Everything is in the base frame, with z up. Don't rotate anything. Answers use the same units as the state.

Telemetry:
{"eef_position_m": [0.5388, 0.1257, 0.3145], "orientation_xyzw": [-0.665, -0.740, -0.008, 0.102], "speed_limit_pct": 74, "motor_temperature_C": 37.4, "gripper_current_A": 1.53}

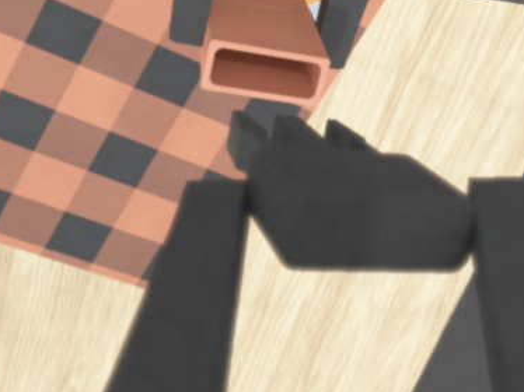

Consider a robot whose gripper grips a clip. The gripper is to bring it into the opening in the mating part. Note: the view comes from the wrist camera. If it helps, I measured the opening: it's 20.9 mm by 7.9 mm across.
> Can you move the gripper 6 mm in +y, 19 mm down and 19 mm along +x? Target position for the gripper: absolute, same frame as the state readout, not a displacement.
[0.5578, 0.1317, 0.2955]
